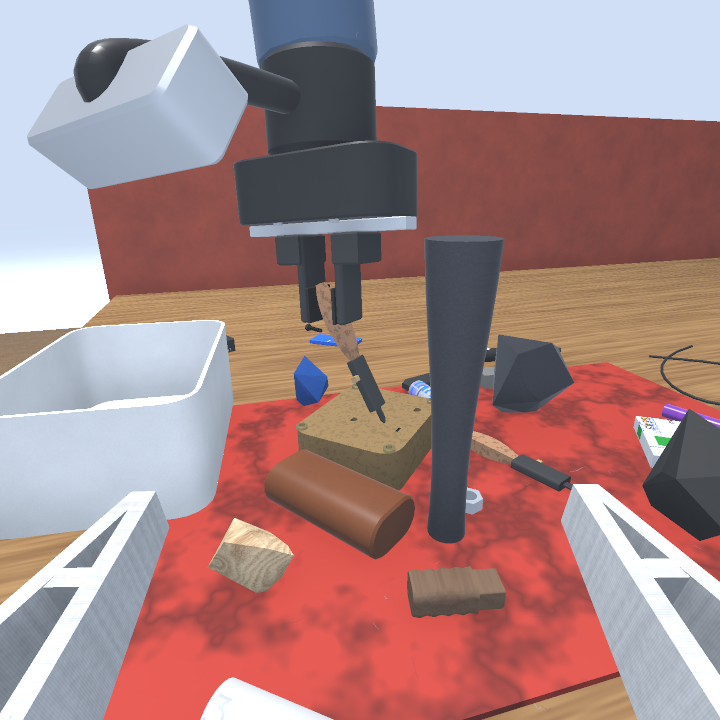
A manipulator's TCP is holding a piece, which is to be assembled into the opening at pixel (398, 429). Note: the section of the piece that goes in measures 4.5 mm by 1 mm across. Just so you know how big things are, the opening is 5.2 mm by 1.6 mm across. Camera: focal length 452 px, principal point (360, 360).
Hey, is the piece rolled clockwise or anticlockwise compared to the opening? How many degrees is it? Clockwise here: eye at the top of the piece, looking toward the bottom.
Unclear from this view: somewhere between 23° clockwise and 35° anticlockwise. A closer look or another angle would help.
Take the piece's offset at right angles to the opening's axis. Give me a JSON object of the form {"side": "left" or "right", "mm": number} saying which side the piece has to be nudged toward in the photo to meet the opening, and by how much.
{"side": "right", "mm": 7.8}
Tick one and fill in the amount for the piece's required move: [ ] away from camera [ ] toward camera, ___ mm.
Away from camera, 8.7 mm
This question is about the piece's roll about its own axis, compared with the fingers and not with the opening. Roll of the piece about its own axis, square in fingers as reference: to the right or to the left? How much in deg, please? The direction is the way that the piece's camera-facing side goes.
Hard to tell from this view: probably between 20° left and 38° right. I'd look again from closer, or from another side.
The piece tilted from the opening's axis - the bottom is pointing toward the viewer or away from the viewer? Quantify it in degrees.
Toward, 12°
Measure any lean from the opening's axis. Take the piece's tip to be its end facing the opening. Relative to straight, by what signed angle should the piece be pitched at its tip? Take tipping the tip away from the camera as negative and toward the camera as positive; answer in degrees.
-12°
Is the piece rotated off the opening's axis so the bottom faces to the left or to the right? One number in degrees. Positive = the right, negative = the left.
25
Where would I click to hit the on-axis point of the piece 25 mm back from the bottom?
(366, 383)
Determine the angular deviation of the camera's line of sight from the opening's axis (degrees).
62°
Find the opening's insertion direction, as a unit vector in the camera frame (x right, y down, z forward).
[0.01, 0.94, 0.33]
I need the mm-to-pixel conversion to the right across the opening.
1.7
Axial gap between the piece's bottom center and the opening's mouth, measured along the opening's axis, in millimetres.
8.9 mm
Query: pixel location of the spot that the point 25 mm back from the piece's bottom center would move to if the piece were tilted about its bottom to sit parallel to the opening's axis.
(384, 382)
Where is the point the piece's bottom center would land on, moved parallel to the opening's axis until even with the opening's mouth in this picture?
(384, 436)
